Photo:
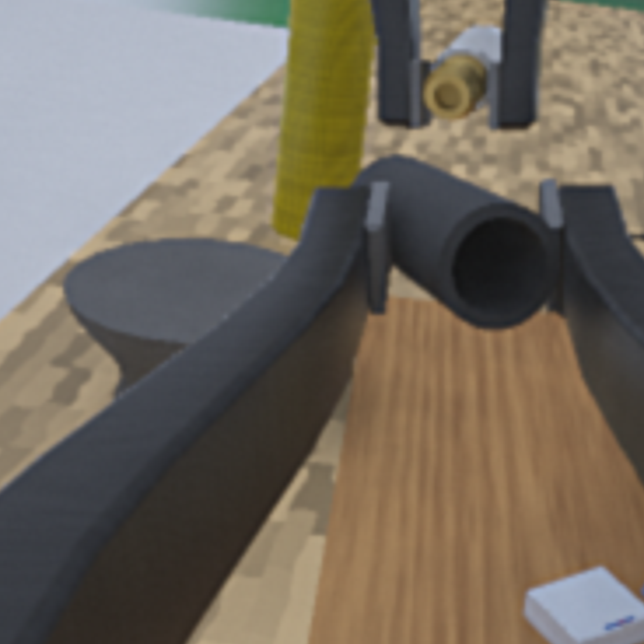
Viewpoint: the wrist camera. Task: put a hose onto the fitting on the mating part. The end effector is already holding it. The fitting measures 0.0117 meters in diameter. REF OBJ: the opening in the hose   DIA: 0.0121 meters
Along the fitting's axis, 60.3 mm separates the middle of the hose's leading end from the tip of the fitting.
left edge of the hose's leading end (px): (346, 206)

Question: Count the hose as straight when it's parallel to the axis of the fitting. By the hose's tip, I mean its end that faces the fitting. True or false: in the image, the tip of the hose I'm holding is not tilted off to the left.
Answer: False

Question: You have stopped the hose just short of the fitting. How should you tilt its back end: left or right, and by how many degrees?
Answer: Left, 28°
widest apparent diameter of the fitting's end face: 45 px
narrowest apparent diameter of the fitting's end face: 43 px
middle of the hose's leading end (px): (395, 204)

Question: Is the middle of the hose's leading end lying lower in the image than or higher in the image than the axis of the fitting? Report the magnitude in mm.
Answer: 5 mm lower

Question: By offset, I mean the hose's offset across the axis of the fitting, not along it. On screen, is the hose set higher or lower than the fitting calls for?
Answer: lower

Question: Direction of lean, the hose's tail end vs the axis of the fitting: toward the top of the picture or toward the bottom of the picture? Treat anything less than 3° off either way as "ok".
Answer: up

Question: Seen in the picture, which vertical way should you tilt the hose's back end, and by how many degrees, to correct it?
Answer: Down, 6°

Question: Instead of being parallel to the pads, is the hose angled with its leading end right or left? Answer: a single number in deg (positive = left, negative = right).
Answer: +19
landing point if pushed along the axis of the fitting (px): (459, 123)
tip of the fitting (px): (447, 96)

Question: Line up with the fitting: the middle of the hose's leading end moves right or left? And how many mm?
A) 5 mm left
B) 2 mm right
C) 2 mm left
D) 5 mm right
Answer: C
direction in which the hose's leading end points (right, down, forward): [-0.34, -0.09, 0.93]
